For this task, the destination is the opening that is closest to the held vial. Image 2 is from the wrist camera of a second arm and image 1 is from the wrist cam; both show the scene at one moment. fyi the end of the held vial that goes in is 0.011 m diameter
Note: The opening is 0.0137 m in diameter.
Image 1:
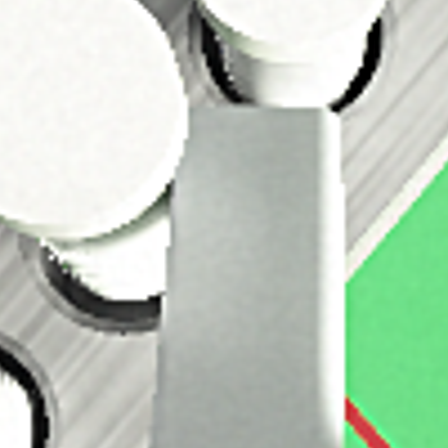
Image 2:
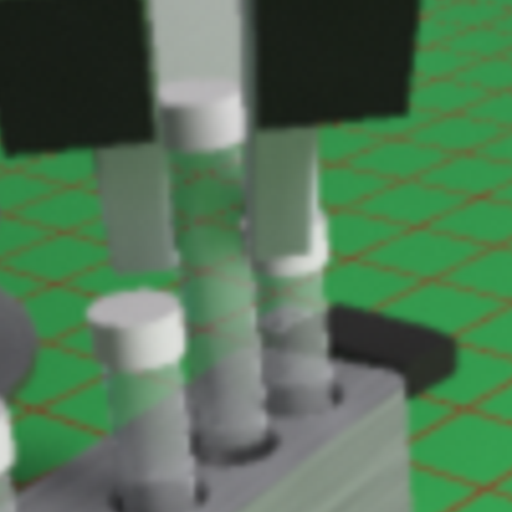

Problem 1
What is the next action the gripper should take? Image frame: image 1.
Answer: It's lined up and straight, so slide it straight in.
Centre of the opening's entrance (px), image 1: (124, 229)
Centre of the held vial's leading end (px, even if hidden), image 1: (126, 226)
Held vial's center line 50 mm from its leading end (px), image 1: (59, 110)
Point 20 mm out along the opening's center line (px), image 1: (102, 195)
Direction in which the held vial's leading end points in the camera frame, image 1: [0.00, 0.16, 0.99]
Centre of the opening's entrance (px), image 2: (231, 444)
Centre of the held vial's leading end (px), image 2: (232, 436)
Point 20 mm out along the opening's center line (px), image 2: (218, 326)
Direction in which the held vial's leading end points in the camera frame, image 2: [0.06, 0.85, 0.53]
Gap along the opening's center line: 1.5 mm
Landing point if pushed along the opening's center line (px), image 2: (233, 444)
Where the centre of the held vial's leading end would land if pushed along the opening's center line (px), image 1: (128, 228)
